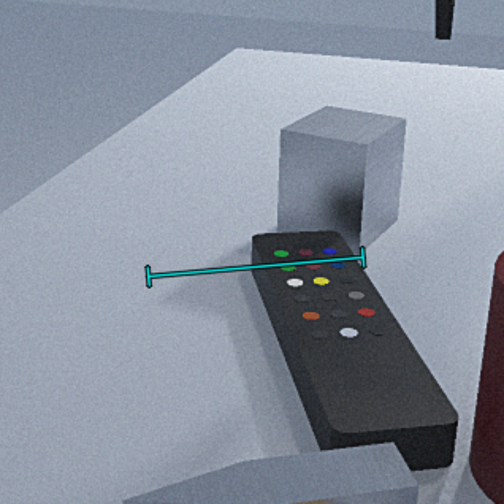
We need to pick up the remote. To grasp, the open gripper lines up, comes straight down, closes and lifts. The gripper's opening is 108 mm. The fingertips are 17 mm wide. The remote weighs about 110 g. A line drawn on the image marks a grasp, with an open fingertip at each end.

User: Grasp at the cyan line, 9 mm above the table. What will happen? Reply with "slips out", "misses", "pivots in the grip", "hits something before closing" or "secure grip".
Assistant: secure grip
